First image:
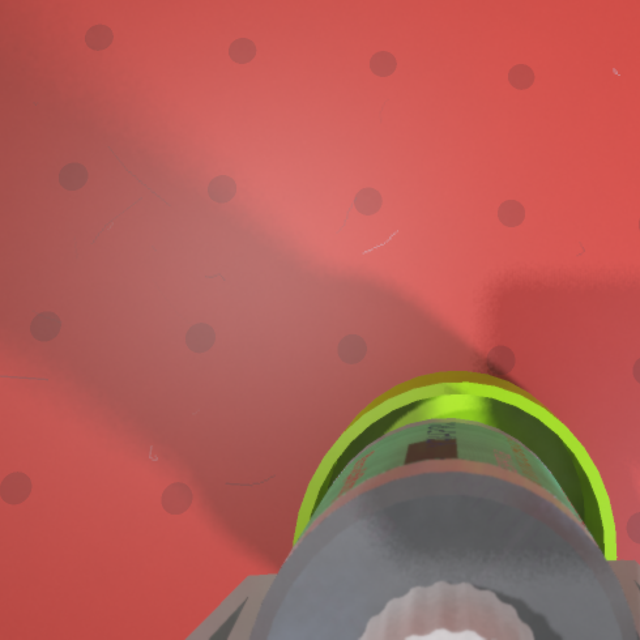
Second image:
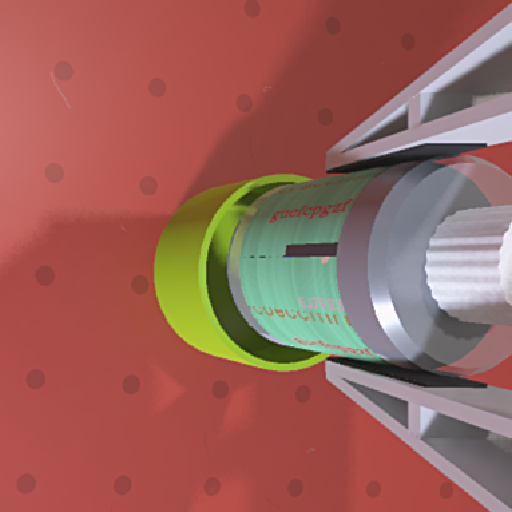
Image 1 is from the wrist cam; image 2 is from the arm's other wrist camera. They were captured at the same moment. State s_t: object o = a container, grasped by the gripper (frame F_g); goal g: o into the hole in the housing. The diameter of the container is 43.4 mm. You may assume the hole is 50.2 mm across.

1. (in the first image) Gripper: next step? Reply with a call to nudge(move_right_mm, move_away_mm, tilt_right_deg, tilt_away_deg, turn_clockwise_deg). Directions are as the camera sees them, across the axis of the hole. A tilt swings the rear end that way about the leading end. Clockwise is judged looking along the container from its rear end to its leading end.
nudge(2.0, 0.1, 0, 0, 0)
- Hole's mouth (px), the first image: [456, 549]
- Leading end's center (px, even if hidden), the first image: [444, 553]
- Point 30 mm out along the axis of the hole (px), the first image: [461, 626]
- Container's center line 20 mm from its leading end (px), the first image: [444, 601]
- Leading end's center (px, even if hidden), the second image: [293, 265]
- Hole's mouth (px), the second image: [287, 272]
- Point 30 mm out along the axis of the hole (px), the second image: [389, 274]
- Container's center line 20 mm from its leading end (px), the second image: [358, 265]
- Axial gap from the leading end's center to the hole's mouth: 2 mm
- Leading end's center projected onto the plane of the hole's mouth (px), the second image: [287, 265]
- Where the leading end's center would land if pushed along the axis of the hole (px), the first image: [444, 549]
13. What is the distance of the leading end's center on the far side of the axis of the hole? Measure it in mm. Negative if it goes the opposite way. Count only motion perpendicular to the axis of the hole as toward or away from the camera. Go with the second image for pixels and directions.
0
